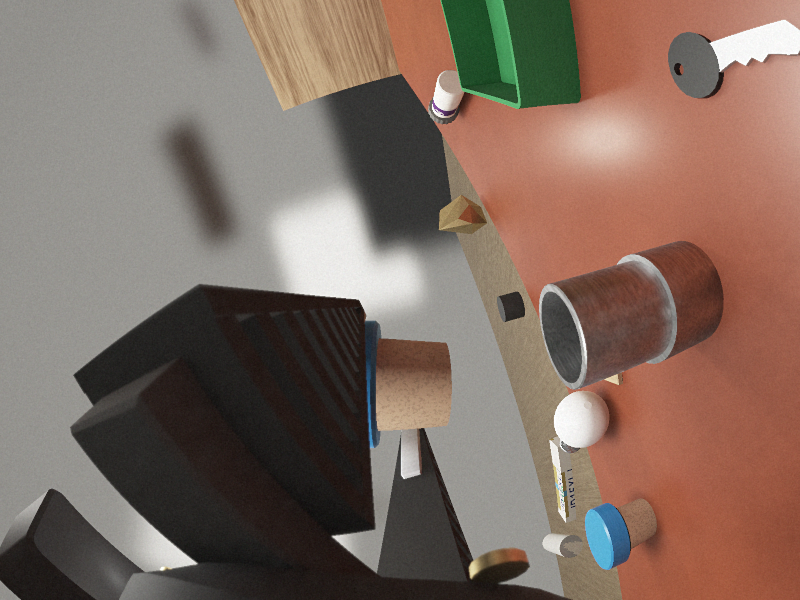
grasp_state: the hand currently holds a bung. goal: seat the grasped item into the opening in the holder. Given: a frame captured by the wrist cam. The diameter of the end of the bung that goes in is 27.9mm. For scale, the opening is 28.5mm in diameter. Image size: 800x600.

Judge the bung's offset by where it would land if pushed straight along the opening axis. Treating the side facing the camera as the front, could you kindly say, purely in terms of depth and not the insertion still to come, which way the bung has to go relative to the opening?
Toward the front
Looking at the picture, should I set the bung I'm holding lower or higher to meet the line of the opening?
higher
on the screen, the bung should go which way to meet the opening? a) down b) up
b
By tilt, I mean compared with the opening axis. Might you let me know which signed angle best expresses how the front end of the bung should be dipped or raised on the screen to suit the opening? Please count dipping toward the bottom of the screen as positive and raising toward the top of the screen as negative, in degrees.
-13°
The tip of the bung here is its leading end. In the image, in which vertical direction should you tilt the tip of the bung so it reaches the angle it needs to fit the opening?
Up
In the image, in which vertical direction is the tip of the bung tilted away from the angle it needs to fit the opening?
Down
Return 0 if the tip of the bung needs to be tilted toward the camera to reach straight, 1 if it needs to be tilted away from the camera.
0
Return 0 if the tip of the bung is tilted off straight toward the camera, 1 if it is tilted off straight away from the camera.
1
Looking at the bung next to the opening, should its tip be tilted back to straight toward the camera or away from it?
Its tip should be tilted back toward the camera.
